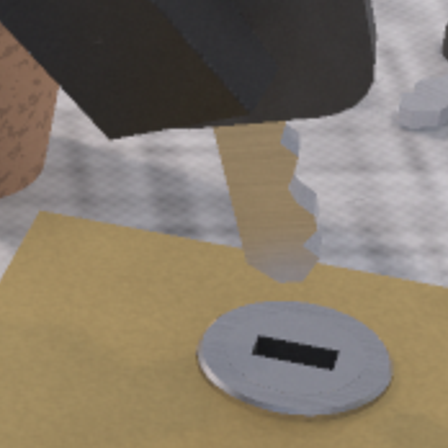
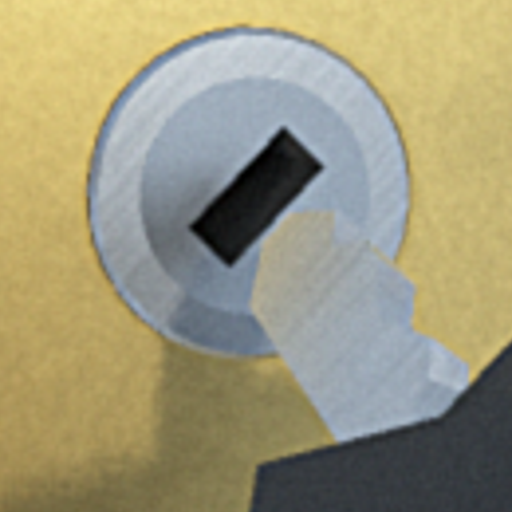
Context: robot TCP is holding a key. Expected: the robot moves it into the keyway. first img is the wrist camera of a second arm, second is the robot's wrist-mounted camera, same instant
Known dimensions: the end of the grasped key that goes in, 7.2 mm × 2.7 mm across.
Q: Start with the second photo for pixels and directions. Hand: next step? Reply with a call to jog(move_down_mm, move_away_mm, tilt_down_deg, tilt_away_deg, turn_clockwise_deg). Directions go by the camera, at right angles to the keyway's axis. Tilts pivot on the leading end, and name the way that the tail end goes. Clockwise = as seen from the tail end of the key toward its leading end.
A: jog(-1.4, -0.1, -18, -13, 7)
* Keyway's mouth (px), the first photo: [295, 353]
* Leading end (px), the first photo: [292, 271]
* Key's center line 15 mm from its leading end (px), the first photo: [266, 156]
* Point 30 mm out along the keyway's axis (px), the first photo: [336, 67]
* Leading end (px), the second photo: [294, 240]
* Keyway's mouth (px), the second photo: [256, 196]
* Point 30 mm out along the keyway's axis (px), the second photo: [435, 263]
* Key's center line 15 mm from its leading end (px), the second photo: [400, 388]
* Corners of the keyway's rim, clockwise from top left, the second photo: [283, 124], [325, 167], [229, 269], [186, 227]
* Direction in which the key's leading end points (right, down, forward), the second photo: [-0.41, -0.54, 0.74]
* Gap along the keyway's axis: 9.3 mm
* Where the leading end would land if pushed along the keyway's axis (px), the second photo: [248, 221]
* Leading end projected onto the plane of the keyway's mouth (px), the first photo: [280, 353]

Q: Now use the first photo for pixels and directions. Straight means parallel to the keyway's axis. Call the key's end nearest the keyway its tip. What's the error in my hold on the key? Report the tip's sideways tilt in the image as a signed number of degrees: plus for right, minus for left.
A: 13.6°

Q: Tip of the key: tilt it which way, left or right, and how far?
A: 13.6° to the left
